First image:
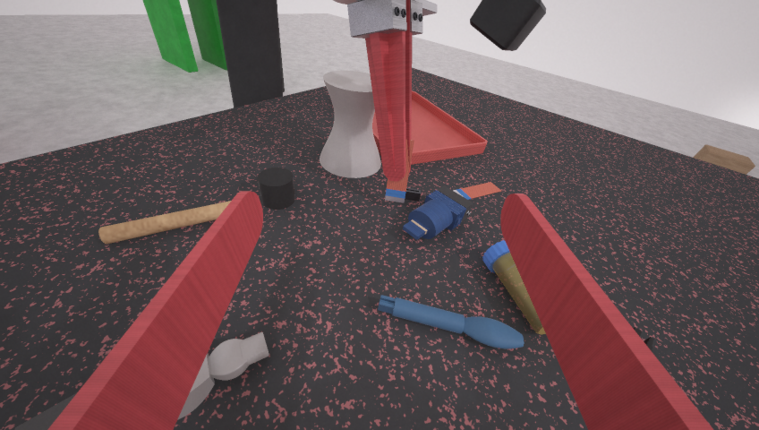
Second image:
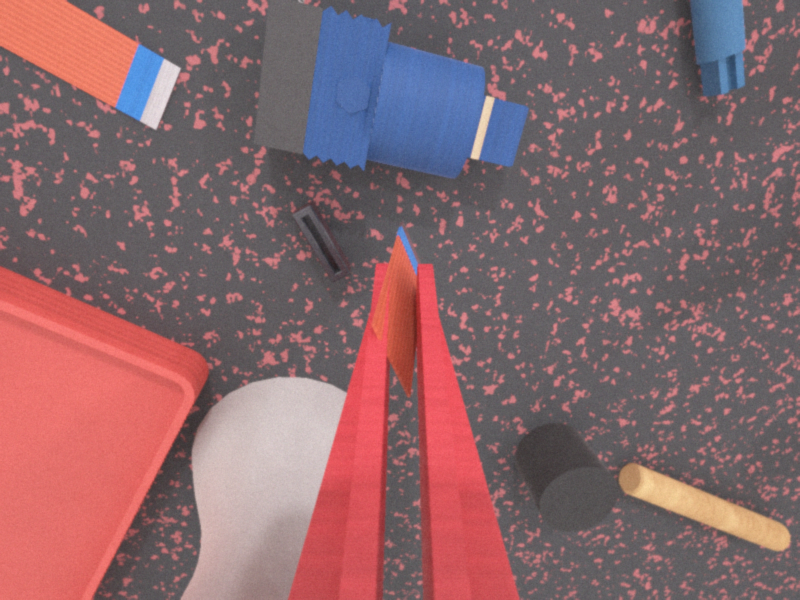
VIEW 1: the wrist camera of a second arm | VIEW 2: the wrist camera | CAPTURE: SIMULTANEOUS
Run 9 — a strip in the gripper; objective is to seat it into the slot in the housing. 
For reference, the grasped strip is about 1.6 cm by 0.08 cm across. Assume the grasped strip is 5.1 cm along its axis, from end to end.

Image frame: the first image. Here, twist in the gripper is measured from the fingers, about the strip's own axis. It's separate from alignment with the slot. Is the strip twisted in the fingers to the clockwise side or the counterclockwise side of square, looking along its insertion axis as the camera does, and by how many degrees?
the counterclockwise side, 23 degrees
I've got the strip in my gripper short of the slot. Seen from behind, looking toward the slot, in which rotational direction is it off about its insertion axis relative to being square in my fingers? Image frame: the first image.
Counter-clockwise
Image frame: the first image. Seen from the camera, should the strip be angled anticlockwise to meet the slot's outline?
Yes
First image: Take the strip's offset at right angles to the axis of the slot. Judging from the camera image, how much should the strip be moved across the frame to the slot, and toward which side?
10.1 mm toward the right
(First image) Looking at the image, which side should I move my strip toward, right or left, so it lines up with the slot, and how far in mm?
Right, 10.1 mm
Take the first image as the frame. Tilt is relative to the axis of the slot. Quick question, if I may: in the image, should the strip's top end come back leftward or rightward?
It should come back 3° rightward.
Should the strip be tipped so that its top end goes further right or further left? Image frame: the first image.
right
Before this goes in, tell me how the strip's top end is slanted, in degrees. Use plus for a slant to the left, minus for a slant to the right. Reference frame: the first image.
+3°
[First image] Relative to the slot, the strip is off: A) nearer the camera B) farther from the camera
A
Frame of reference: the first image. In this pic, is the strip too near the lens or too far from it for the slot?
Too near
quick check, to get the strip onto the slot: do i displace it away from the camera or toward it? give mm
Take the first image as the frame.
away from the camera, 22.0 mm
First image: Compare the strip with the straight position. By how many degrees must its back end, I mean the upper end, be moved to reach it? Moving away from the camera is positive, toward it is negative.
-14°
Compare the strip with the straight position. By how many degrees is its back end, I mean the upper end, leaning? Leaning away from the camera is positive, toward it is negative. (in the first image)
+14°
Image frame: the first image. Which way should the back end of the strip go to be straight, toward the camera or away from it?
Toward the camera, by 14°.
